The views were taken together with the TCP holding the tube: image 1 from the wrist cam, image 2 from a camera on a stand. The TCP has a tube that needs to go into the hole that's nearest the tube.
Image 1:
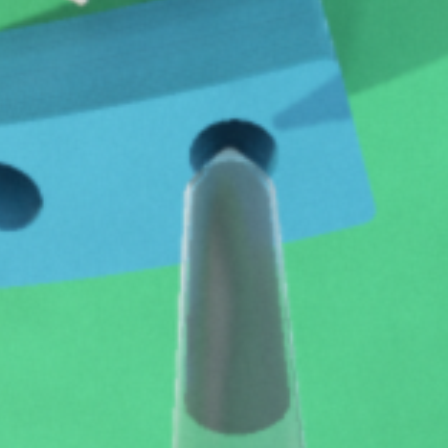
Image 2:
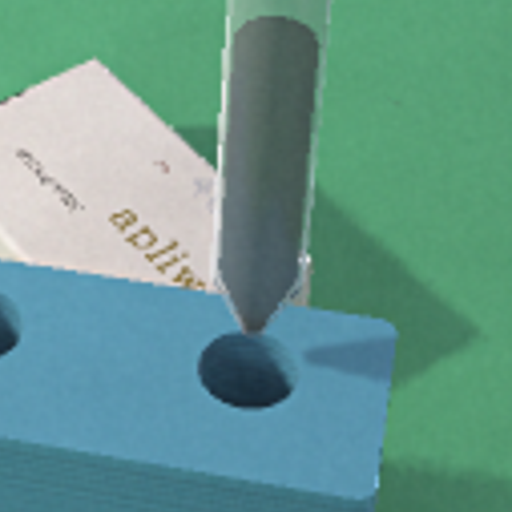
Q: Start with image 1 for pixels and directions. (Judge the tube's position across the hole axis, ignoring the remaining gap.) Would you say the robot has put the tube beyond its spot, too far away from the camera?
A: No
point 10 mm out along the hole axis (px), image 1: (234, 189)
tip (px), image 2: (253, 329)
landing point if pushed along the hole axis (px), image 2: (251, 353)
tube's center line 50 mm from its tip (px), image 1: (236, 374)
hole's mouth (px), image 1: (234, 157)
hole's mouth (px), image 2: (248, 369)
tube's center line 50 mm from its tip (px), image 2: (273, 71)
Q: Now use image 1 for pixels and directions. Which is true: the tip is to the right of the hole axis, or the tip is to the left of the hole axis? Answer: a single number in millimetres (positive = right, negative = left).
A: -1
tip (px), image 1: (229, 157)
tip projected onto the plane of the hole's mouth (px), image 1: (229, 141)
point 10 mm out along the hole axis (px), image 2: (251, 322)
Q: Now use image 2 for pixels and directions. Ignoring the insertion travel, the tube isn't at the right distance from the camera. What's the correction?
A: Bring it closer to the camera.
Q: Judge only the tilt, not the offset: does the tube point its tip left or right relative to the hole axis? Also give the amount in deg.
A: left, 1°
